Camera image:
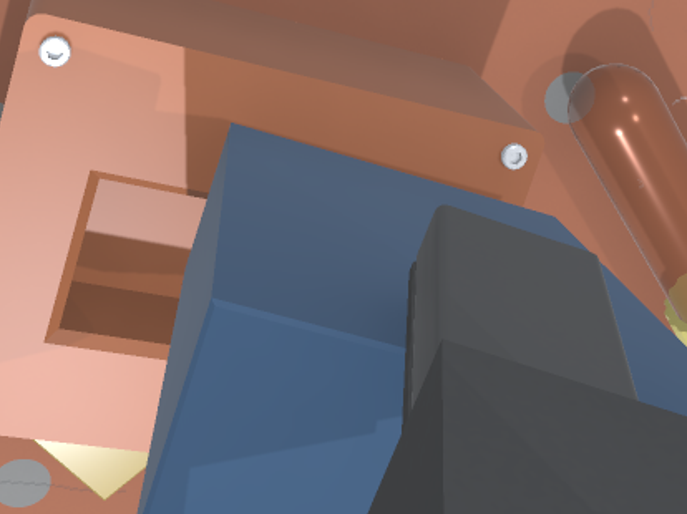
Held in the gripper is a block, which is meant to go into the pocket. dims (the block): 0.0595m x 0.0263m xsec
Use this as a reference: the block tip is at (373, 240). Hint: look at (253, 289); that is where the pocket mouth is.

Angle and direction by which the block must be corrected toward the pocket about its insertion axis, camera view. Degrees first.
2° counterclockwise
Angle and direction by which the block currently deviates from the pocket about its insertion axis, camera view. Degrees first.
2° clockwise
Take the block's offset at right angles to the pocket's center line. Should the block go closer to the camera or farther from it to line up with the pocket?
Farther
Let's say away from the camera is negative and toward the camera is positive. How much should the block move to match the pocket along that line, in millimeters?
-4.7 mm
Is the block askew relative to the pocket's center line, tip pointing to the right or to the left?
Right
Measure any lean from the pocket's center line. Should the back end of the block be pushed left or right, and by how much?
Right, 3°
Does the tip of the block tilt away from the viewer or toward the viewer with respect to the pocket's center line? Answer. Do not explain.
Away
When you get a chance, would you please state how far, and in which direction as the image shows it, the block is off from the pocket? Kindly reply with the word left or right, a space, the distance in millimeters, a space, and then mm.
right 22.8 mm
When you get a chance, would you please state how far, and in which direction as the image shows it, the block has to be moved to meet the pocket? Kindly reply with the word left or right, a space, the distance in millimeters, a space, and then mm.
left 22.8 mm
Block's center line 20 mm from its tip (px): (387, 276)
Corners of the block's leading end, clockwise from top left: (233, 125), (550, 217), (505, 348), (189, 264)
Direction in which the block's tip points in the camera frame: [-0.15, -0.13, 0.98]
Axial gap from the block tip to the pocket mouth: 8.5 mm
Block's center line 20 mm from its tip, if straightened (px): (401, 294)
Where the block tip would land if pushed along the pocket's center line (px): (363, 220)
